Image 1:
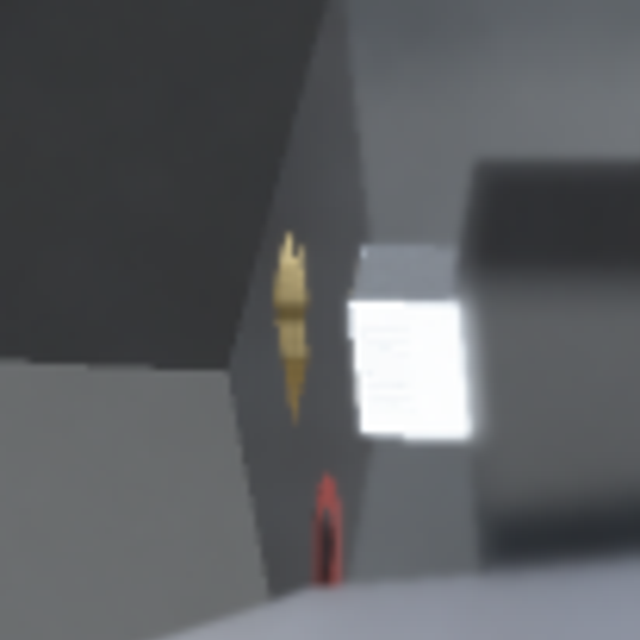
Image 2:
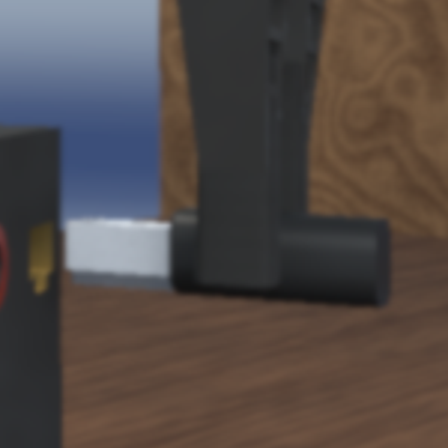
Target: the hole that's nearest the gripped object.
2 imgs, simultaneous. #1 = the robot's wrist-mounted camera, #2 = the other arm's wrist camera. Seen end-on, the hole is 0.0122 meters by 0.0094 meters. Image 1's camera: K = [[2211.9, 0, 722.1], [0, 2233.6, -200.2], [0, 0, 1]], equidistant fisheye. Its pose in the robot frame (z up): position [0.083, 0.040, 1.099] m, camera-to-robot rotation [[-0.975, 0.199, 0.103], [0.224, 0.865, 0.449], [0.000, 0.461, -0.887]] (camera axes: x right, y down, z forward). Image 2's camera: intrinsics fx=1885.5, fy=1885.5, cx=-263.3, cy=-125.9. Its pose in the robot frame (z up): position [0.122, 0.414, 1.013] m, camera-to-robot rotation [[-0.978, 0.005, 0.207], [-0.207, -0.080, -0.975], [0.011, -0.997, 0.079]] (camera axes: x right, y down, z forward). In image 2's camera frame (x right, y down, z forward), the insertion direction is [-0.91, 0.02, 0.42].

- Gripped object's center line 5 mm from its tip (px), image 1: x=431, y=341
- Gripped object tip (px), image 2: x=76, y=243
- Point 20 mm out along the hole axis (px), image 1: x=572, y=333
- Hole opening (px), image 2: x=41, y=250
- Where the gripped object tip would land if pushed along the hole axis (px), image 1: x=288, y=336
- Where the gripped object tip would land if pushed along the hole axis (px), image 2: x=41, y=241
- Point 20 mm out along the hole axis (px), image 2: x=179, y=258
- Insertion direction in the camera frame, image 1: [-1.00, 0.00, 0.00]
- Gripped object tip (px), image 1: x=361, y=338
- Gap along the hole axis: 5.2 mm
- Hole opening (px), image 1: x=291, y=327
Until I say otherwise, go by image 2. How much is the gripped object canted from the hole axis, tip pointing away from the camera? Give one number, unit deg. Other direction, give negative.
1
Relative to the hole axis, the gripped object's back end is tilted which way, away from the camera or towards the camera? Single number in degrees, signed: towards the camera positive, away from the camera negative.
1
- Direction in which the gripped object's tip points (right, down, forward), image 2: [-0.90, 0.02, 0.44]
